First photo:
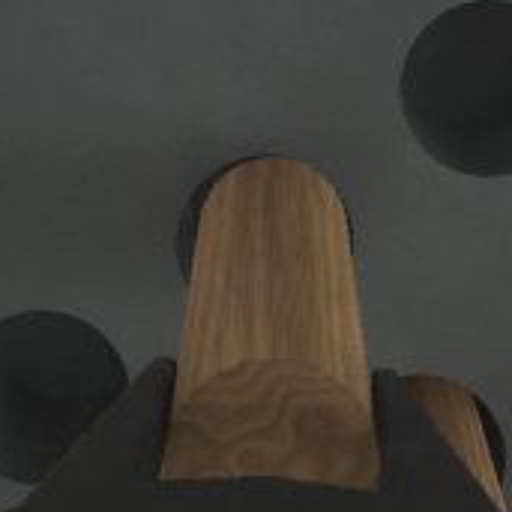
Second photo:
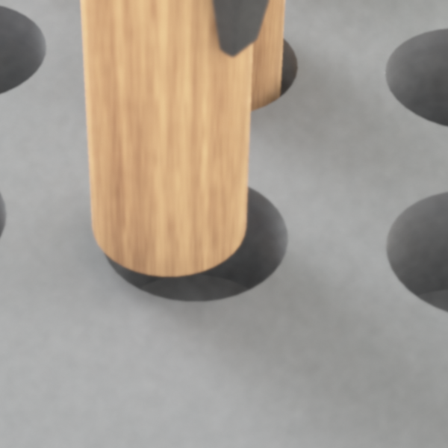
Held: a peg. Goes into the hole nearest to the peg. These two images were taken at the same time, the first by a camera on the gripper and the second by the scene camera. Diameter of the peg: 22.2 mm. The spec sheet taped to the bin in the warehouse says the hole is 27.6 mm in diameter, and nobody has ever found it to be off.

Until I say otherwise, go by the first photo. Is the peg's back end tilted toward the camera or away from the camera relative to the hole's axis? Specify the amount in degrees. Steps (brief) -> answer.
Tip at (272, 230)
50 mm back along its center line: (271, 457)
If it were straight, that would be at (271, 457)
The difference has a component of 0.0 px toward the camera
At about 9.5 px/mm, that's 0.0 / 9.5 = 0.0 mm
Its back end leans asin(0.0 / 50) = 0° that way
So: 0°
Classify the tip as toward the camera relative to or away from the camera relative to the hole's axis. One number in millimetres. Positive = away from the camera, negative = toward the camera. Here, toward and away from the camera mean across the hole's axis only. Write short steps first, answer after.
The first photo: tip at (272, 230), hole at (264, 243)
The second photo: tip at (169, 222), hole at (194, 235)
Let g be the gap along the axis, d the offset away from the first photo's camera, and s the offset to the right in the first photo
s ≈ 1.2 mm
In the first photo it looks -1.8 mm out along the axis: 0.44 g + 0.9 d - 0.01 s = -1.8
In the second photo it looks 1.9 mm out along the axis: 0.73 g + 0.53 d + 0.43 s = 1.9
Solving: g = 5.2 mm, d = -4.5 mm
So: -4.5
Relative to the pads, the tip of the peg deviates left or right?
Left
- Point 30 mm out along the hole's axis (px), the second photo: (196, 73)
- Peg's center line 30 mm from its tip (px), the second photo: (168, 54)
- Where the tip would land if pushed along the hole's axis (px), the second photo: (169, 247)
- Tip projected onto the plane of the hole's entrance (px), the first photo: (273, 215)
